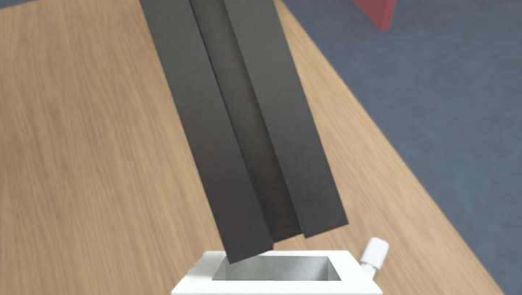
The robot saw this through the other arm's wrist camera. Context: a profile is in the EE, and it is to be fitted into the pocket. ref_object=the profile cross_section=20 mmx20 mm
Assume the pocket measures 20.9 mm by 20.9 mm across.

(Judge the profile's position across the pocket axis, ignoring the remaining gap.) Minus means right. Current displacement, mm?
-2.0 mm
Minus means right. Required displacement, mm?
2.0 mm
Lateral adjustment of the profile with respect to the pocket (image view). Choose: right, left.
Left
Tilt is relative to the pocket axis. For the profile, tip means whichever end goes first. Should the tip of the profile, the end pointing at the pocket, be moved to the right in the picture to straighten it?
No
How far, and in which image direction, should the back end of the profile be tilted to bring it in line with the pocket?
19° to the right
